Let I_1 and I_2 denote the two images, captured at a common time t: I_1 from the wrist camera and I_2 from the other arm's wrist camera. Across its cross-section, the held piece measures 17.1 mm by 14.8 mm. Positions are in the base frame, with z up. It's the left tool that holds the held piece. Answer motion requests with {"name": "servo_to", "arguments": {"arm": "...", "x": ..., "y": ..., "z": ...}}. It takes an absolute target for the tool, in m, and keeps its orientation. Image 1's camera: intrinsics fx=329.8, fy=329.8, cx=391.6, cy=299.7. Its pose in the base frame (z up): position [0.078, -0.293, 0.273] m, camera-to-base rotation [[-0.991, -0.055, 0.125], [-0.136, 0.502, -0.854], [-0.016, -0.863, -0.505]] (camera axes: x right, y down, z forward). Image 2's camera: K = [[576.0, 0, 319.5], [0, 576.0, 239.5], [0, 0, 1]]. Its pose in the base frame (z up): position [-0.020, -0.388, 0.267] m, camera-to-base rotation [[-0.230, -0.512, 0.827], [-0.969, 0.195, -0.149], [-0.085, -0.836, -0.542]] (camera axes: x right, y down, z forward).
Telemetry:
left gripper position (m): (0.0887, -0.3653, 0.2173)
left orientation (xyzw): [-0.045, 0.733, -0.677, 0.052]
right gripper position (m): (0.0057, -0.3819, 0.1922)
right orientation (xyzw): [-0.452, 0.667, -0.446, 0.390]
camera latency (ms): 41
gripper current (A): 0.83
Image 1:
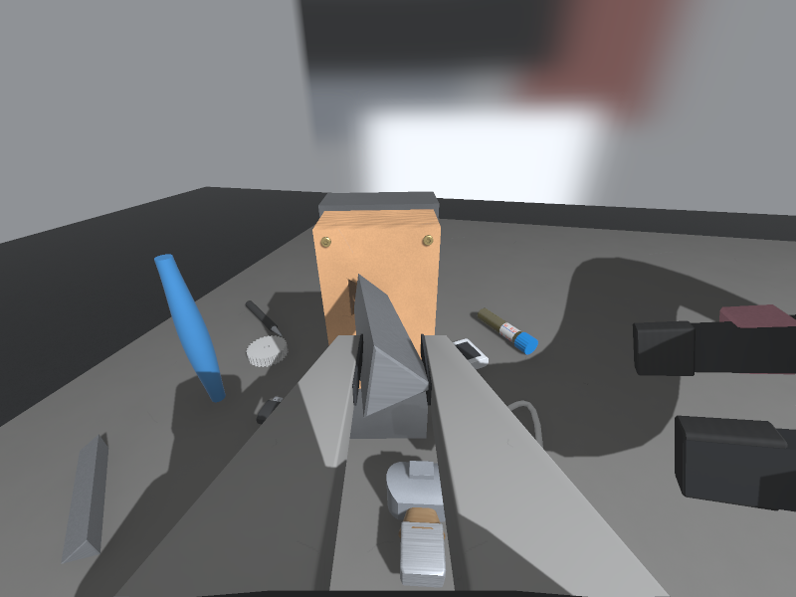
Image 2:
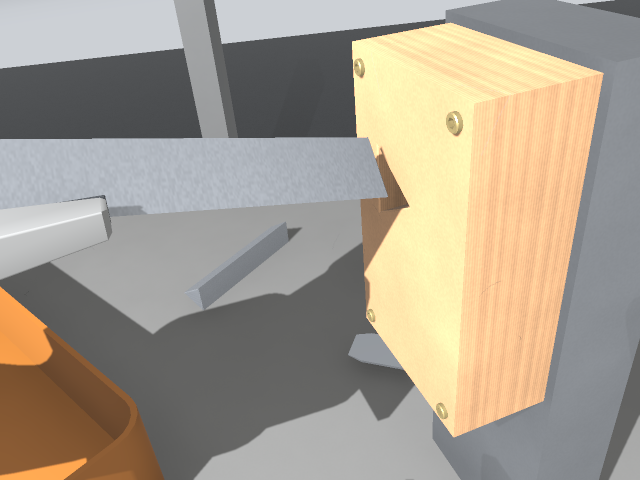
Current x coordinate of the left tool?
0.0887

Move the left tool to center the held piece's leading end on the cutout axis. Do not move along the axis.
{"name": "servo_to", "arguments": {"arm": "left", "x": 0.0920, "y": -0.3648, "z": 0.2102}}
